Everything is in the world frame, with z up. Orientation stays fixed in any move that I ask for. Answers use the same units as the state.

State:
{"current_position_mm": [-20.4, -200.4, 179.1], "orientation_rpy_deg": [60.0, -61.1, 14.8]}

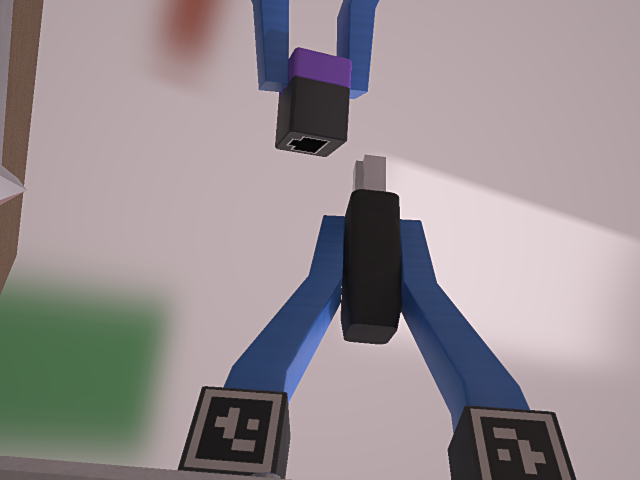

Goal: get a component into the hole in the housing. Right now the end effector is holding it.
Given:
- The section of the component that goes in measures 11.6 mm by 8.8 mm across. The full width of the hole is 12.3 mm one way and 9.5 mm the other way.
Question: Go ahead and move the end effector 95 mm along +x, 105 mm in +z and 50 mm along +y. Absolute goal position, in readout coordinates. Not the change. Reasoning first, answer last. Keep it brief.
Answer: Now at [-20.4, -200.4, 179.1]
Move by [95.0, 50.0, 105.0]
x: -20.4 + 95.0 = 74.6
y: -200.4 + 50.0 = -150.4
z: 179.1 + 105.0 = 284.1
So: [74.6, -150.4, 284.1]

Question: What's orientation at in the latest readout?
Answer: [60.0, -61.1, 14.8]
